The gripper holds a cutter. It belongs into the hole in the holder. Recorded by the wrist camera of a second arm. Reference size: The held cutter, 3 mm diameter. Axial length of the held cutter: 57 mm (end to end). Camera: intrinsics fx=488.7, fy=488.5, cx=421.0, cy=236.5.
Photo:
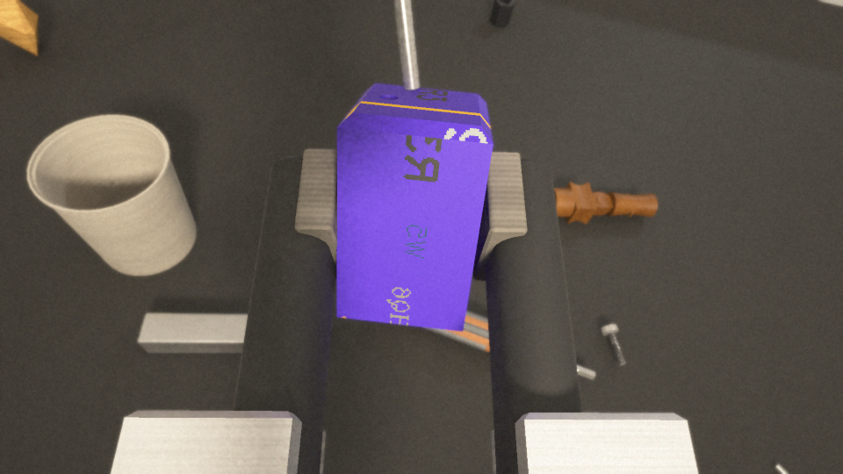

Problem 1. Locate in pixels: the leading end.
[412, 89]
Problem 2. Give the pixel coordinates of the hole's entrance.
[389, 97]
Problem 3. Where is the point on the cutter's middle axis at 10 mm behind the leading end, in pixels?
[405, 32]
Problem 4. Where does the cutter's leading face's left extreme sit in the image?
[404, 90]
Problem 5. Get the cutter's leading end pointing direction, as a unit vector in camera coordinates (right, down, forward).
[0.11, 0.86, 0.50]
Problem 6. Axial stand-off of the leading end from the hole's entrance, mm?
0 mm
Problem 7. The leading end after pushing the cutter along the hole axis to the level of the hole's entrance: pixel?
[411, 91]
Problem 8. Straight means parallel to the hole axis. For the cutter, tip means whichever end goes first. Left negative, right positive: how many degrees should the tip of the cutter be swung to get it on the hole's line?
-11.0°
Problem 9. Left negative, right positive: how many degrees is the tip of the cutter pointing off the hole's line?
11.0°
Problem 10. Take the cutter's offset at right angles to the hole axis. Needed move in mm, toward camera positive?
6 mm
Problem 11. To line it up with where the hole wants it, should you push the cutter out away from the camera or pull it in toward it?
Pull in
